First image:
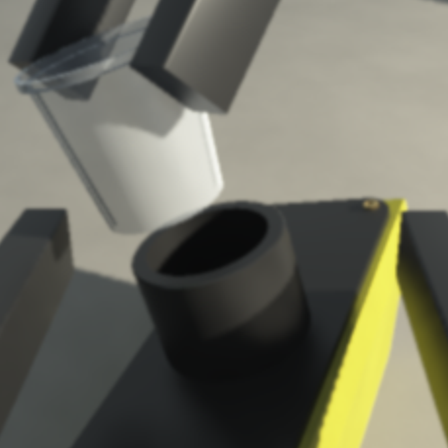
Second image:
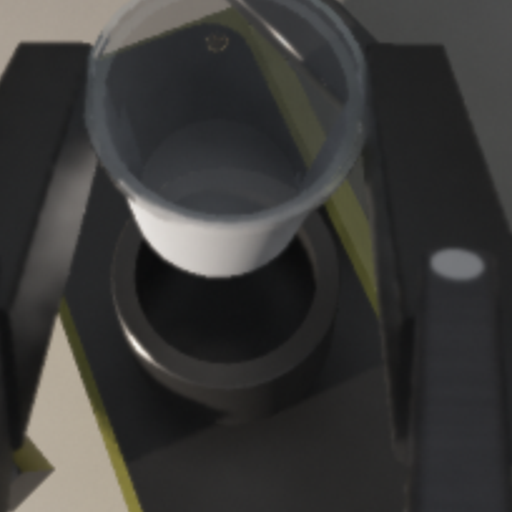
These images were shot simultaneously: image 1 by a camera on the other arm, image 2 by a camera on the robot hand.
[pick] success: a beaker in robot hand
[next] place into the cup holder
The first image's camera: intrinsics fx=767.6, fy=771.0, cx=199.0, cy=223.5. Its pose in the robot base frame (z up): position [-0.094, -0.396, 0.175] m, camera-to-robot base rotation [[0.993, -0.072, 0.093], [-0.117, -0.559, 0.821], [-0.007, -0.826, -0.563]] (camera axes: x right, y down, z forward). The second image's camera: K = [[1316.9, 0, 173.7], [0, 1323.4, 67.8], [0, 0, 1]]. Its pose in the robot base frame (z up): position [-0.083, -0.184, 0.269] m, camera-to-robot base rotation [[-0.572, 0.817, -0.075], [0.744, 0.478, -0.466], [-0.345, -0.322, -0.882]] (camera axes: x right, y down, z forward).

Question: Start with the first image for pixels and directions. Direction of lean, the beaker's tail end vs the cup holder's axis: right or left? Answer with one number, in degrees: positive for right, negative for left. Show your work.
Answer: Leading end at (165, 203)
30 mm back along its center line: (111, 67)
If it were straight, that would be at (116, 67)
The difference has a component of 5.7 px left
At about 5.19 px/mm, that's 5.7 / 5.19 = 1.1 mm
Its tail end leans asin(1.1 / 30) = 2° that way, so its leading end points right
Answer: -2
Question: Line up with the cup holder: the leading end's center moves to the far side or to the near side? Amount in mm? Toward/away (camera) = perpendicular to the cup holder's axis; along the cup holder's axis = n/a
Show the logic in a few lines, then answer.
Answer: The first image: leading end at (165, 203), cup holder at (206, 240)
The second image: leading end at (218, 194), cup holder at (225, 272)
Let g be the gap along the axis, d the offset away from the first image's camera, and s the offset to the right in the first image
s ≈ -5.9 mm
In the first image it looks 10.1 mm out along the axis: 0.89 g + 0.46 d + 0.01 s = 10.1
In the second image it looks 0.0 mm across the axis (right is positive): 0.78 d - 0.63 s = 0.0
Solving: g = 13.9 mm, d = -4.8 mm
Answer: 4.8 mm to the far side
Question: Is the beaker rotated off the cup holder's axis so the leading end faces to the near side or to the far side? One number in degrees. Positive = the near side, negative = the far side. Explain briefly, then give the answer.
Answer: Leading end at (165, 203)
30 mm back along its center line: (111, 67)
If it were straight, that would be at (116, 67)
The difference has a component of 1.9 px to the far side
At about 1.21 px/mm, that's 1.9 / 1.21 = 1.6 mm
Its tail end leans asin(1.6 / 30) = 3° that way, so its leading end points to the near side
Answer: 3
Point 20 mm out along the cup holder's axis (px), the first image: (179, 160)
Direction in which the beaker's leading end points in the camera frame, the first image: [0.33, 0.86, 0.39]
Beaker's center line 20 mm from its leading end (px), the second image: (223, 139)
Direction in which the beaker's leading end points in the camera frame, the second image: [0.00, 0.45, 0.89]
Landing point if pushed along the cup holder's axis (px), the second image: (221, 226)
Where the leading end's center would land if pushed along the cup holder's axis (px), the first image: (184, 258)
